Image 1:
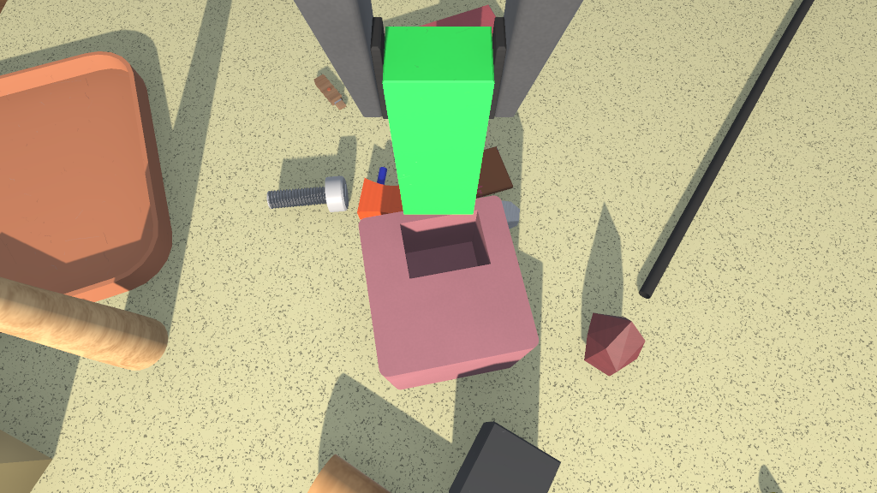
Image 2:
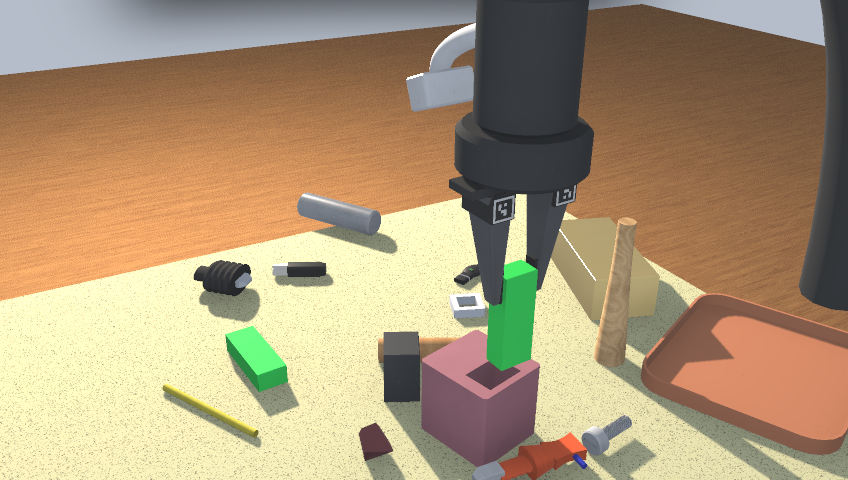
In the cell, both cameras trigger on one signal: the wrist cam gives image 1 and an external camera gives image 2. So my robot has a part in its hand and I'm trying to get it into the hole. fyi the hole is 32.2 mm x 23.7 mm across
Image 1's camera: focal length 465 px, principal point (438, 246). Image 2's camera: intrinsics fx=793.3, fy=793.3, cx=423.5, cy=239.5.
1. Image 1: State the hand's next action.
Twist the part 11° counterclockwise, as seen from its tail end. Shift the part 2.6 mm right and 12.5 mm toward the camera. Then slide it straight in.
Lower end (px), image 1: (438, 194)
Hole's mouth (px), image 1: (444, 243)
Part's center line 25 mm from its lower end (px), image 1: (438, 158)
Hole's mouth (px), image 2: (493, 372)
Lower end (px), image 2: (508, 359)
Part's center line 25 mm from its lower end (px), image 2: (510, 328)
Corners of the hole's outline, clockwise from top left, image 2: (465, 374), (495, 356), (521, 370), (490, 390)
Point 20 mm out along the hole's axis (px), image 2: (494, 349)
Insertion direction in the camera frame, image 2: [-0.01, 0.89, 0.45]
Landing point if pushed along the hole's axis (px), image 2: (507, 380)
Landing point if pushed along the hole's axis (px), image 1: (438, 214)
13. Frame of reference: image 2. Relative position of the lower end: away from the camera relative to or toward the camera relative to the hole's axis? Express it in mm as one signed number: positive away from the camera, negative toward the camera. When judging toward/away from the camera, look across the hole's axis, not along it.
-8.1
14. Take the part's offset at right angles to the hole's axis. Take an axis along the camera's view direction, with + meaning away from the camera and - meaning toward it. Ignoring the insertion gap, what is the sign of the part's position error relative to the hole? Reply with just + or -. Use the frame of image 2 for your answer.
-
